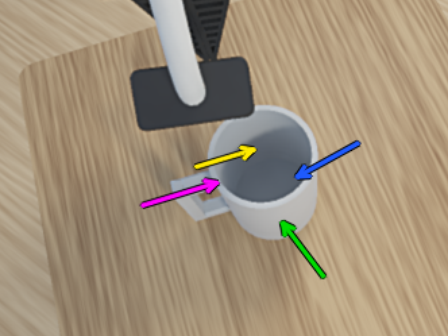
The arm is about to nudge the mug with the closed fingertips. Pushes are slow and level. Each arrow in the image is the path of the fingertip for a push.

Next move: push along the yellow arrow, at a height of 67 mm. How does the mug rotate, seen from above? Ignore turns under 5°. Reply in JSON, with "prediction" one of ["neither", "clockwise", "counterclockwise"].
{"prediction": "clockwise"}
